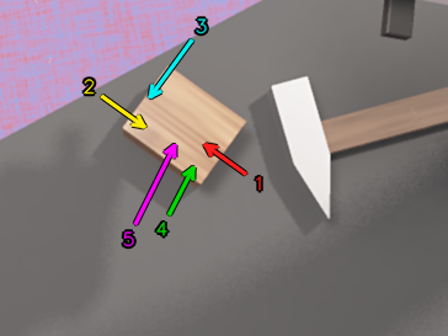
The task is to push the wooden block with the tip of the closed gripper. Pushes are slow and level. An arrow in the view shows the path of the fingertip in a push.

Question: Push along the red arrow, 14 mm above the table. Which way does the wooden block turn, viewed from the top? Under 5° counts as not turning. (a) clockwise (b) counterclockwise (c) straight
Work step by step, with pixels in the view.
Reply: The push goes from (245, 173) to (205, 145).
In the view, it goes mostly left.
The center of mass is at (182, 128).
The push's line passes through the center of mass.
Pushing left, through the center of mass, slides it with almost no turn.
Answer: c
